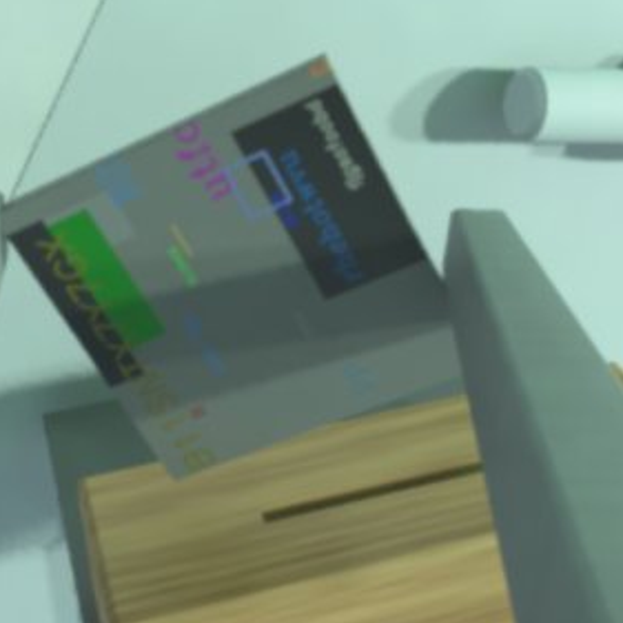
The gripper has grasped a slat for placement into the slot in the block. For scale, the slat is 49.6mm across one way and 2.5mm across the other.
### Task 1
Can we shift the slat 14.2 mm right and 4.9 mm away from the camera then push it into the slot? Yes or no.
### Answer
No. Tilt the slat's rear end 25° right, pivoting on its leading end. Turn it 17° counterclockwise, as seen from its rear end. Then make that move, and guide it straight in.

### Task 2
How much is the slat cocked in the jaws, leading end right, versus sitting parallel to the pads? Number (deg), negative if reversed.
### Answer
30
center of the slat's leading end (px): [323, 421]
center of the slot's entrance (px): [418, 478]
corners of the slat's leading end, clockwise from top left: [176, 471], [481, 355], [484, 366], [175, 482]
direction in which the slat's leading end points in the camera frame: [0.47, 0.80, 0.37]
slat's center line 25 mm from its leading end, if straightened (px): [321, 278]
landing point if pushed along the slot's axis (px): [324, 496]
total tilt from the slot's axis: 25°
